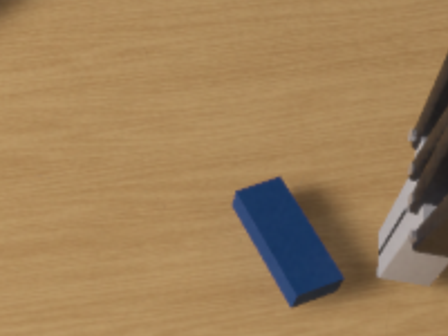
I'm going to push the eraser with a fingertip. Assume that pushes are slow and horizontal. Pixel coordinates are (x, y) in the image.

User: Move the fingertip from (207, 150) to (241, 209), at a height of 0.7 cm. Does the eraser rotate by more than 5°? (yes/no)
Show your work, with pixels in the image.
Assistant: In the image, it goes mostly down.
The center of mass is at (285, 240).
The push's line passes left of the center of mass.
Pushing down, left of the center of mass, turns it counterclockwise.
Answer: yes
